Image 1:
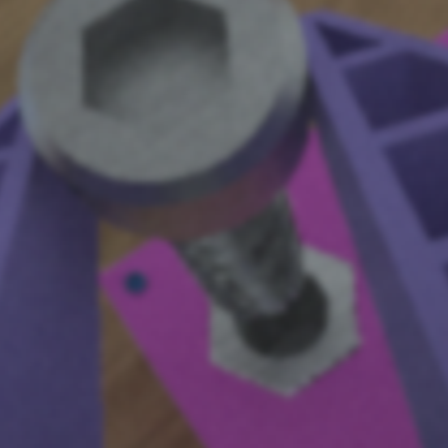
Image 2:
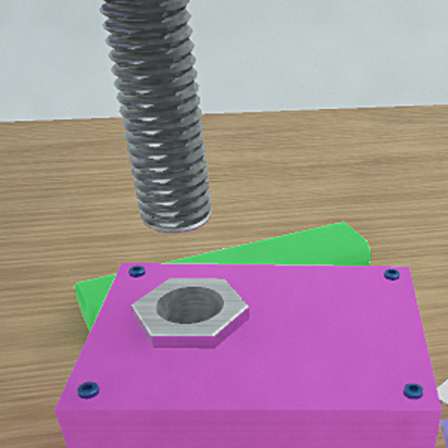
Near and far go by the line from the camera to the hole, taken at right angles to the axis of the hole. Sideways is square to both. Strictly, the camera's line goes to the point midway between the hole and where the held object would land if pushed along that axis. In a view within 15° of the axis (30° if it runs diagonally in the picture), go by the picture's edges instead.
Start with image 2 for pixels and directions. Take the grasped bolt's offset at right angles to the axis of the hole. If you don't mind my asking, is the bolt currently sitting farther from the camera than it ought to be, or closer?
farther

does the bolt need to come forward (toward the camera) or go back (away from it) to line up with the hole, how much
forward, 2 mm

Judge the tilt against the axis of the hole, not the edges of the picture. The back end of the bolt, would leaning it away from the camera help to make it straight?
Yes

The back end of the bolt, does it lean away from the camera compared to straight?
No

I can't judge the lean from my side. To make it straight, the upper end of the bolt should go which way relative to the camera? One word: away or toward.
away
